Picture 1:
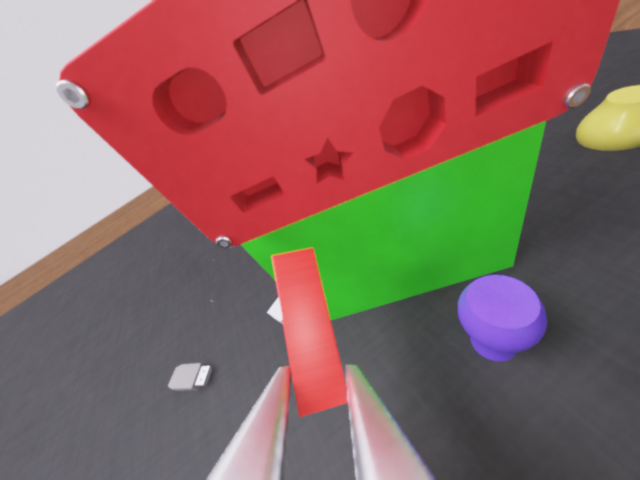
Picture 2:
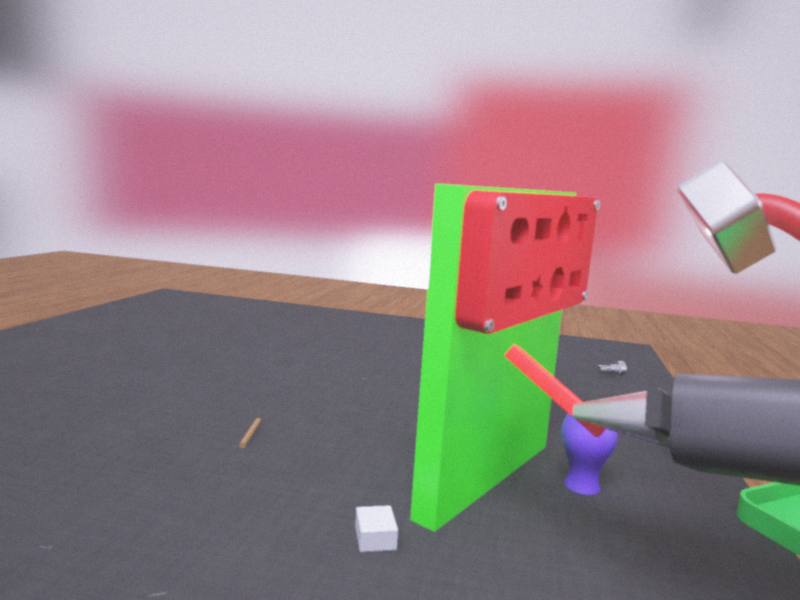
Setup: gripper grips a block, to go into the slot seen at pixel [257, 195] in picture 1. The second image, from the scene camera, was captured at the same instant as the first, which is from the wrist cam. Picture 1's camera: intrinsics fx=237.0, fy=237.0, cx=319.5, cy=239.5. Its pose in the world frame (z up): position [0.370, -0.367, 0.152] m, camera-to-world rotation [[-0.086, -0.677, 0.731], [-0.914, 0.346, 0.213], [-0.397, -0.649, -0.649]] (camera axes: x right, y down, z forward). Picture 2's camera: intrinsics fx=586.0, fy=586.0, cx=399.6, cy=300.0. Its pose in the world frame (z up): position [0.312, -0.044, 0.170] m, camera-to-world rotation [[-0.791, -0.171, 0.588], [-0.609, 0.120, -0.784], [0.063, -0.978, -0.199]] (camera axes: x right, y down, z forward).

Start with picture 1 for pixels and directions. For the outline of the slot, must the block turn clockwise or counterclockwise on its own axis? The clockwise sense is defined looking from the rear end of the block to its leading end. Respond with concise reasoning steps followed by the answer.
Across its leading end, its midline runs from [272, 258] to [312, 250]
Matched to the slot, that would run from [274, 260] to [311, 248]
So it's rolled about 24° clockwise
=> Counterclockwise

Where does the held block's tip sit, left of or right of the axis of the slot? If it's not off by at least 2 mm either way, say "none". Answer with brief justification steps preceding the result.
Leading end at [292, 254], slot at [257, 195]
Gap along the axis ≈ 4.2 mm
Pushed straight in, it lands at [292, 247]
Its miss has a component of 38.7 px right
Scale that way ≈ 2.38 px/mm
Offset = 38.7 / 2.38 = 16.3 mm
=> Right

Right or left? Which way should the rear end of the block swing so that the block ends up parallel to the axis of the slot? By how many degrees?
Left, 13 deg

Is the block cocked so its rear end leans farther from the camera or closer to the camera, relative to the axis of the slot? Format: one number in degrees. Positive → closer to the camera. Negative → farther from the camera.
-25

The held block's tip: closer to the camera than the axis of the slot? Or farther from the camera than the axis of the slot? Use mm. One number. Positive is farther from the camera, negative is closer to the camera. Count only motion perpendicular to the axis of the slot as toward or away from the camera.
26.8

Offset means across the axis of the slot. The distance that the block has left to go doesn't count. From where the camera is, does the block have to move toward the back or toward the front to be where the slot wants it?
front
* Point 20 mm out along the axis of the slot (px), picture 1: [250, 229]
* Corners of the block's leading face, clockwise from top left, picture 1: [271, 255], [313, 247], [312, 253], [273, 260]
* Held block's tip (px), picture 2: [513, 352]
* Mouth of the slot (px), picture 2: [513, 294]
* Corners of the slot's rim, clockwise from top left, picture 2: [505, 288], [522, 284], [520, 300], [503, 305]
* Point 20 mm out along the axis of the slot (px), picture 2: [547, 301]
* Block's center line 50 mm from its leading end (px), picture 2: [585, 416]
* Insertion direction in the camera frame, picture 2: [-0.79, -0.17, 0.59]
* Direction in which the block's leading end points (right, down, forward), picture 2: [-0.65, -0.61, 0.45]
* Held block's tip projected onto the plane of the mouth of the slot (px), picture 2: [506, 350]
